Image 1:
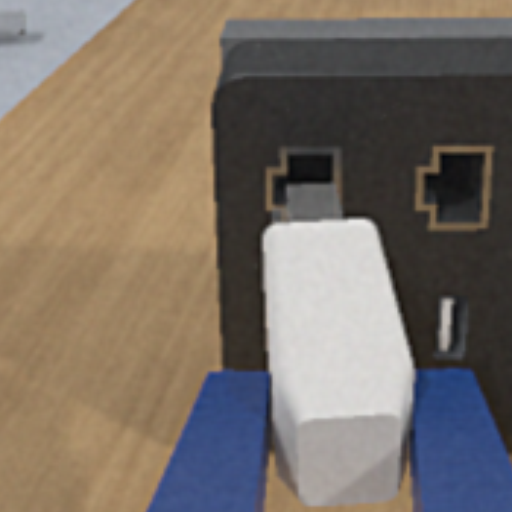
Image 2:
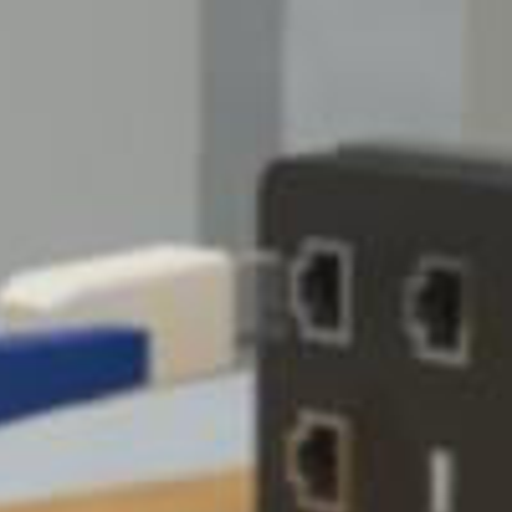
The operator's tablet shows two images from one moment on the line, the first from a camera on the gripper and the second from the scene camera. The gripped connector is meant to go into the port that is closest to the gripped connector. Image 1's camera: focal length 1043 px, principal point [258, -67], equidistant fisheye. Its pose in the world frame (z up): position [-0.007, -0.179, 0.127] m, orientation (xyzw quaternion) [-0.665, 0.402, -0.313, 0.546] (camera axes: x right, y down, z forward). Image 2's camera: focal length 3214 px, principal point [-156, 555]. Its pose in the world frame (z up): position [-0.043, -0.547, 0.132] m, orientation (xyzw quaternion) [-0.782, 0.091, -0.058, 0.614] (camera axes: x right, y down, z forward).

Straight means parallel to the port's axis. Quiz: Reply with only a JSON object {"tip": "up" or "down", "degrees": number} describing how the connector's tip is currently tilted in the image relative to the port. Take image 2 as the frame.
{"tip": "up", "degrees": 2}
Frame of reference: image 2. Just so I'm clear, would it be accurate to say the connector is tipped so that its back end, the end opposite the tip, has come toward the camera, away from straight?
Yes
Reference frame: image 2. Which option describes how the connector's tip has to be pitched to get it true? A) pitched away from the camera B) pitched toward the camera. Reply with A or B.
B
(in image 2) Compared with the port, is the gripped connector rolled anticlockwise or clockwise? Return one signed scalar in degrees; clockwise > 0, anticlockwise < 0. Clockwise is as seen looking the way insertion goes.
-1
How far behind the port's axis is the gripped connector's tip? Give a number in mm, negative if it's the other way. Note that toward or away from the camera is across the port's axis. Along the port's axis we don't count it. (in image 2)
-0.7
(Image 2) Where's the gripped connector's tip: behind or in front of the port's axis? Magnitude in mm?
0.7 mm in front
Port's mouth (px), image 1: [310, 189]
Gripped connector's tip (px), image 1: [311, 220]
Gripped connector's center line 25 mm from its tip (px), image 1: [327, 320]
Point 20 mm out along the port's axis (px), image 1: [306, 255]
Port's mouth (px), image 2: [325, 291]
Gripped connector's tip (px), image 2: [268, 294]
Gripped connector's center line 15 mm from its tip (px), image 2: [197, 309]
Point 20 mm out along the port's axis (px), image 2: [223, 307]
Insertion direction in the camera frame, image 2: [0.80, -0.16, 0.58]
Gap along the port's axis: 11.8 mm
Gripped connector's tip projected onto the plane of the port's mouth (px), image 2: [328, 285]
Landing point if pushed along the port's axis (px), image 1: [313, 183]
